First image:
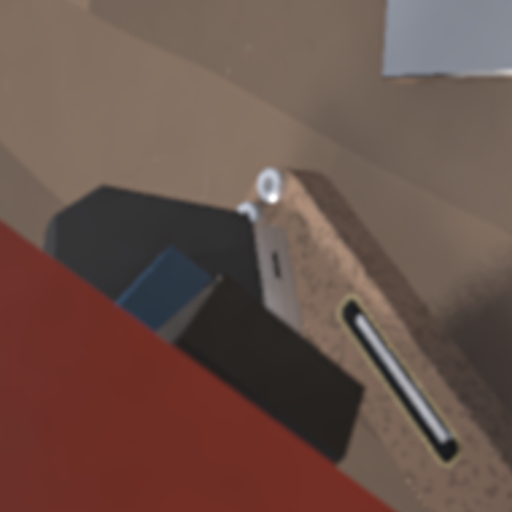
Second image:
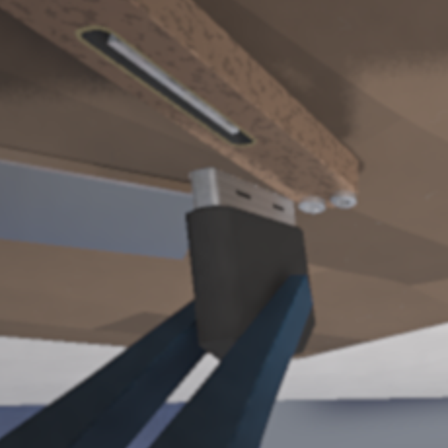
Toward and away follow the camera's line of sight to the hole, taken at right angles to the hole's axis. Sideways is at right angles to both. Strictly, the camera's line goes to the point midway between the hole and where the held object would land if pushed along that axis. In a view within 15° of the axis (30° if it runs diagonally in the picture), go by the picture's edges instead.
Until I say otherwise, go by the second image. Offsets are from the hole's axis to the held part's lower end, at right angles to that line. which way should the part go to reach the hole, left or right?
left
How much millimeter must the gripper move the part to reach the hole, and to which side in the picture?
14.1 mm to the left
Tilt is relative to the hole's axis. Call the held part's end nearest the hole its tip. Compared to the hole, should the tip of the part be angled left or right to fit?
Right.
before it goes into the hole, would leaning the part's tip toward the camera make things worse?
yes
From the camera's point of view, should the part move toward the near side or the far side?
Toward the near side.
